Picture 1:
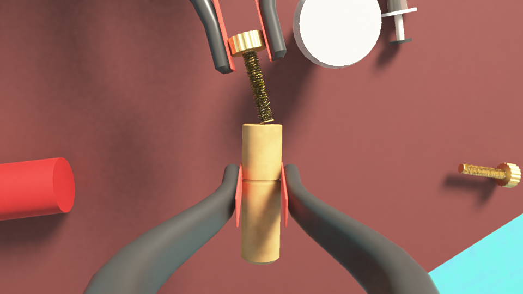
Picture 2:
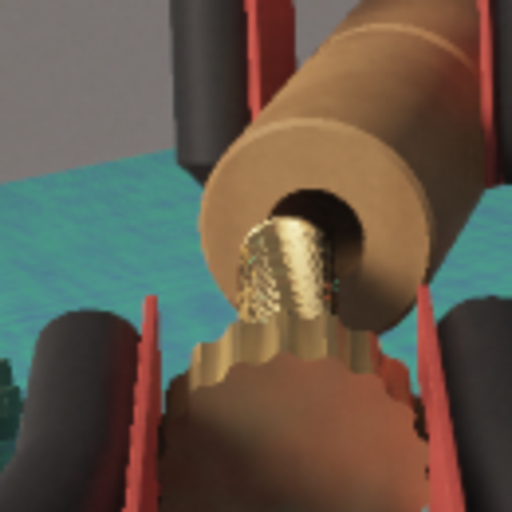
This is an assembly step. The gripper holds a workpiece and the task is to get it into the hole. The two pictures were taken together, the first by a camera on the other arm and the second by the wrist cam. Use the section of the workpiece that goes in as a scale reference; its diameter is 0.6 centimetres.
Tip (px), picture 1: (266, 122)
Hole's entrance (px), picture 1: (262, 124)
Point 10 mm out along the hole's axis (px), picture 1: (262, 98)
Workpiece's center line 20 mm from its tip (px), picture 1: (253, 71)
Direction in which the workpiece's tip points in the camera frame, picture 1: [0.25, 0.97, 0.06]
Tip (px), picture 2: (286, 259)
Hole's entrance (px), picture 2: (315, 236)
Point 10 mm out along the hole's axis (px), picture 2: (273, 293)
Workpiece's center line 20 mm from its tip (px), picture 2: (290, 382)
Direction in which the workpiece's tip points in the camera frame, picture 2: [-0.01, -0.34, 0.94]
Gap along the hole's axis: 1 mm
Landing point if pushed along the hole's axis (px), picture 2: (289, 255)
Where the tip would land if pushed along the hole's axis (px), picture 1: (266, 124)
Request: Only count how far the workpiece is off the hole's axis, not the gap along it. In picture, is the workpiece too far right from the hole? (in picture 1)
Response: Yes
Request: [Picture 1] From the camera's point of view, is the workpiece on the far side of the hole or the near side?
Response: The far side
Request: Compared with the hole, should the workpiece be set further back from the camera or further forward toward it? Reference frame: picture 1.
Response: Further forward
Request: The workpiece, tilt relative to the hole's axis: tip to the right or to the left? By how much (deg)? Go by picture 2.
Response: 15° left
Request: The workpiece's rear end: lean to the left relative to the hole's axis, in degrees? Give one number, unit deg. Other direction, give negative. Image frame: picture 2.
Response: -15
